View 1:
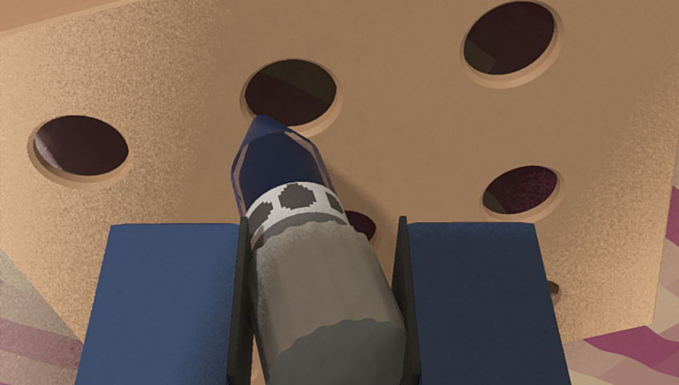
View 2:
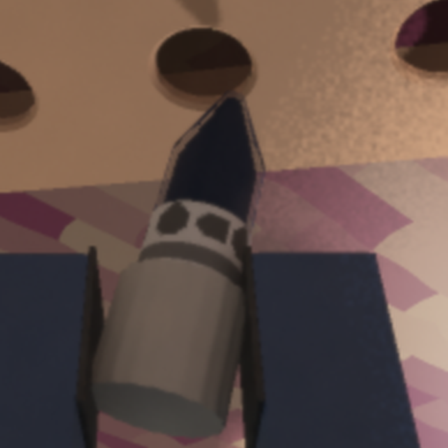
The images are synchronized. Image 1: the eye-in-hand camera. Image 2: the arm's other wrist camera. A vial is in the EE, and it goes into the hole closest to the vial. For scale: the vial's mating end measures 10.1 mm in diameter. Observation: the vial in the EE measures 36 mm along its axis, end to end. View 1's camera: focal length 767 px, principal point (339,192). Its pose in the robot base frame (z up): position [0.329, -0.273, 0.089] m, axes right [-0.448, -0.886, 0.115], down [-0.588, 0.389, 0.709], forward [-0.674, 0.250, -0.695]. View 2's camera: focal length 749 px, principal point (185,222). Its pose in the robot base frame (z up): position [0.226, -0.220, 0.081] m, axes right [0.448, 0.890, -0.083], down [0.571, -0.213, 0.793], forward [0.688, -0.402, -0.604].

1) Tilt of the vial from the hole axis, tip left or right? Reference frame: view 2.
right
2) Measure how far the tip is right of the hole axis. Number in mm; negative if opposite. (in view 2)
3.8
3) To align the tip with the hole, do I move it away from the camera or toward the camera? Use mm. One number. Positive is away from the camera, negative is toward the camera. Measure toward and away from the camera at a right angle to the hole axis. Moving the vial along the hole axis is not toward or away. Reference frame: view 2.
-0.1
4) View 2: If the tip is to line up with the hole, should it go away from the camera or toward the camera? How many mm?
0.1 mm toward
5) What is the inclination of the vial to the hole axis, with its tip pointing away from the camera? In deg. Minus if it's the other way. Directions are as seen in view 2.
-5
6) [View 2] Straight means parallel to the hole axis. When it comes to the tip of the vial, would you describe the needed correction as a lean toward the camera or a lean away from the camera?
Away
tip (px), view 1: (261,123)
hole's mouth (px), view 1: (291,101)
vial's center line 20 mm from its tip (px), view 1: (299,238)
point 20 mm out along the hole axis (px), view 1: (305,223)
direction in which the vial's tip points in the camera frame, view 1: [-0.26, -0.62, 0.74]
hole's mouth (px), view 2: (202,71)
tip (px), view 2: (234,98)
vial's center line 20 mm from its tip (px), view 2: (194,252)
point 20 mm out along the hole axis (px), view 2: (188,209)
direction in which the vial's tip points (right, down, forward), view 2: [0.23, -0.83, 0.52]
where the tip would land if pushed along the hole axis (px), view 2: (235,74)
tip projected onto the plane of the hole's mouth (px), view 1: (260,102)
